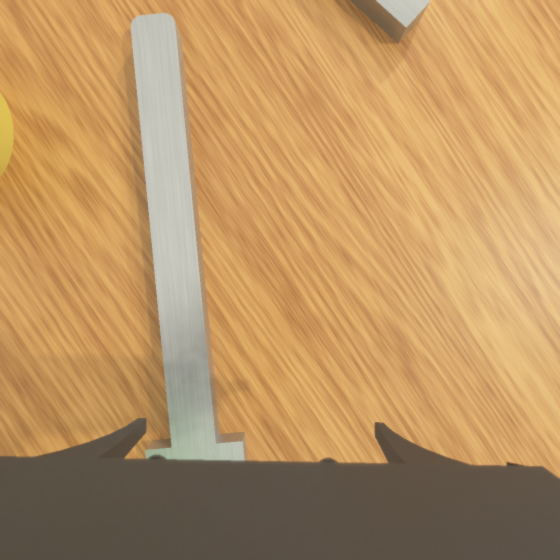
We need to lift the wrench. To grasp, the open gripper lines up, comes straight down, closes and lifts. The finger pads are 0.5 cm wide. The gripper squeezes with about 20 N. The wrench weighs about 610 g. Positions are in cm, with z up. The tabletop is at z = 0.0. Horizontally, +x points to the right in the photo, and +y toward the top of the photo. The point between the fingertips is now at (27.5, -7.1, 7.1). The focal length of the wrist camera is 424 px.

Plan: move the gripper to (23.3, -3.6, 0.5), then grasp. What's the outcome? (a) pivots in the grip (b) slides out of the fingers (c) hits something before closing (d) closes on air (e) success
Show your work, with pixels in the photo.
Open fingertips: (105, 306) and (260, 308)
Their height above the table: 0.5 cm
Way in: clear.
The fingers overlap it by 0.7 cm from their tips.
Width at the pads: 2.1 cm
Once gripped, the pads press on it about 5° from head-on.
Weight: about 610 g
Center of mass: (183, 305), 0.1 cm horizontally from the middle of where it's gripped
The pads can hold that.
Answer: e

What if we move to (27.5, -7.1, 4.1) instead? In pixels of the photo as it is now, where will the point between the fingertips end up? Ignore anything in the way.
(264, 401)

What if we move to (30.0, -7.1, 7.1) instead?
(334, 427)

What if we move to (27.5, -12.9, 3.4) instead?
(265, 532)

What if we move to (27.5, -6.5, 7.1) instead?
(260, 407)

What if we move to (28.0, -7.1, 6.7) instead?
(276, 420)

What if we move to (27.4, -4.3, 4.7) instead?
(261, 334)
